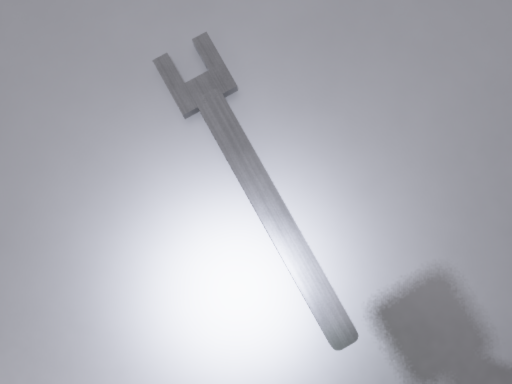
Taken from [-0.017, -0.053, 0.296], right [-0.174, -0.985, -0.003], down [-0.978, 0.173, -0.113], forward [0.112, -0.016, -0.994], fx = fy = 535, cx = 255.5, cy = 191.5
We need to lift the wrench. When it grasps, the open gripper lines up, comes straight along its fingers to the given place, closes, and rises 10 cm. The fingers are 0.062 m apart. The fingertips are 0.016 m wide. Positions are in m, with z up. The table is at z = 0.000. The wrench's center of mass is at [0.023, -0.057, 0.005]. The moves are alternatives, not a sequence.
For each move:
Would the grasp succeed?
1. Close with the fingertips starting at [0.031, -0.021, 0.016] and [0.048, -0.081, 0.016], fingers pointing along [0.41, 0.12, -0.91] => No.
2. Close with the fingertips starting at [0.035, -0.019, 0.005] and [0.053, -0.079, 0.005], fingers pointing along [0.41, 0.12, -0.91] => Yes.
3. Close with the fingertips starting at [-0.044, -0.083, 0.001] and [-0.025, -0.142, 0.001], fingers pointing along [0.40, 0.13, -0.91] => No.
